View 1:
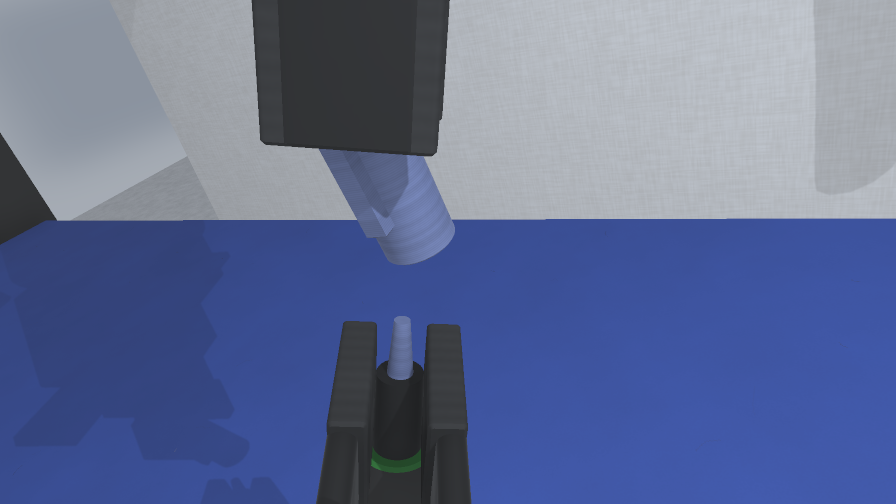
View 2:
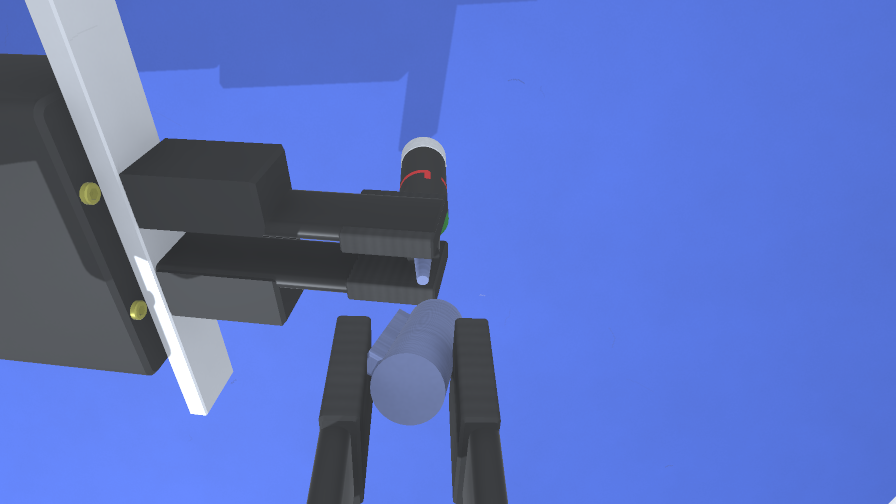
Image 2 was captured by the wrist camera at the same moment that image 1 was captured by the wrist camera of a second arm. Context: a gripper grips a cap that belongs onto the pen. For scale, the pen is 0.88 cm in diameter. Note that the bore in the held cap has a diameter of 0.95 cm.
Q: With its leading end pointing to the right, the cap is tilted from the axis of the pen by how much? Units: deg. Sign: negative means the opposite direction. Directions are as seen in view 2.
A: 8
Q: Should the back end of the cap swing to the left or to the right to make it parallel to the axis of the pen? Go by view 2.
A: Right
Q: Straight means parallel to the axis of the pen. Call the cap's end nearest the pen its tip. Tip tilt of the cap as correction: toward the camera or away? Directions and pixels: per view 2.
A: As correction, the tip should be tilted 26° toward the camera.
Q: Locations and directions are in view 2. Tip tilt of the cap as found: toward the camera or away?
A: As found, the tip is tilted 26° away from the camera.
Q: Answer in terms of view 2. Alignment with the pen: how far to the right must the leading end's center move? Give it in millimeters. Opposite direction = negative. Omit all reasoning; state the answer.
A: -3
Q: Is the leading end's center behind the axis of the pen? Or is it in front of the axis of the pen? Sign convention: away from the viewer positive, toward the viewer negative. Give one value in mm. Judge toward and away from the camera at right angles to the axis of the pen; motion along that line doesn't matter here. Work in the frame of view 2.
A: 2
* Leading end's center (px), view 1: (420, 242)
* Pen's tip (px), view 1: (402, 320)
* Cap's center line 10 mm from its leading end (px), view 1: (394, 188)
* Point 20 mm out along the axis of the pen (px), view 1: (407, 201)
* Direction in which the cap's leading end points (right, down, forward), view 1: [0.36, 0.78, 0.51]
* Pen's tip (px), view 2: (422, 280)
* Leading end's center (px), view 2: (436, 325)
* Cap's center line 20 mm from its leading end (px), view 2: (421, 358)
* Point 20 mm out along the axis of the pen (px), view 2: (422, 343)
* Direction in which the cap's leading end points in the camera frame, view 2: [0.11, -0.17, 0.98]
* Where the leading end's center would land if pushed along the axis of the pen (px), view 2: (435, 288)
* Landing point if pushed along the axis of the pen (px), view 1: (417, 312)
